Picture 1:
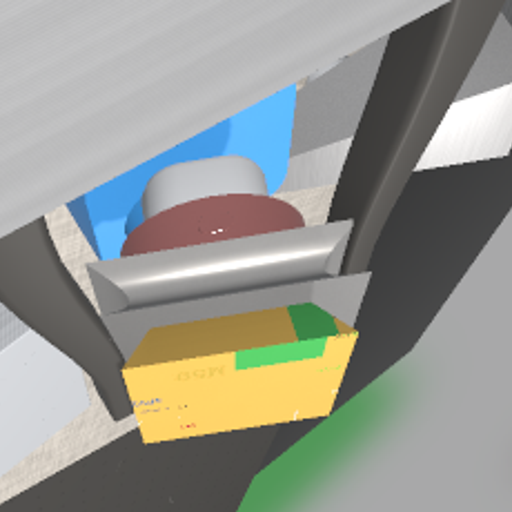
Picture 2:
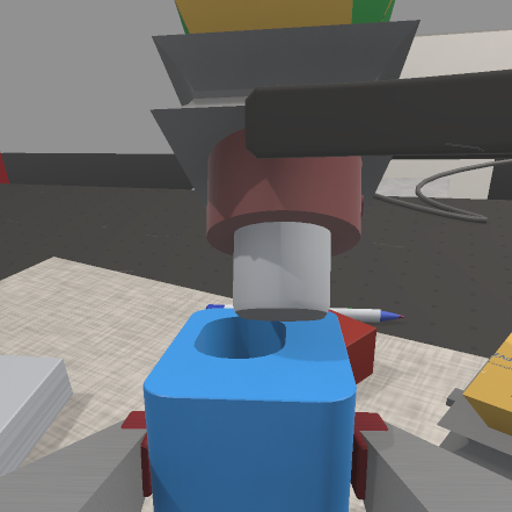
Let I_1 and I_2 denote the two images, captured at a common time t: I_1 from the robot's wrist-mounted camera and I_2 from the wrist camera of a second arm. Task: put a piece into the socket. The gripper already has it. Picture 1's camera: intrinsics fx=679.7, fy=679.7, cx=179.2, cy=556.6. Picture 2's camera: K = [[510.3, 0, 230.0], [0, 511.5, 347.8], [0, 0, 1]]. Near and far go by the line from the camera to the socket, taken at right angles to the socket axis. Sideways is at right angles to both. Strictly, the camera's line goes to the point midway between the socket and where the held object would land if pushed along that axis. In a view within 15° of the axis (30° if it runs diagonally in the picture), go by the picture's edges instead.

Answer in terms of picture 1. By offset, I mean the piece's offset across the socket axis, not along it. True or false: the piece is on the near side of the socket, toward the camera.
True
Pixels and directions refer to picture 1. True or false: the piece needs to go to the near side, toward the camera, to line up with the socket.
False
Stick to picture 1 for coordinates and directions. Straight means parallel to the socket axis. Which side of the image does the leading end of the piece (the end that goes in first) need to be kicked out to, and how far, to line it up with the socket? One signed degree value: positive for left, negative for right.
20°
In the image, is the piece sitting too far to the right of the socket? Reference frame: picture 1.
Yes
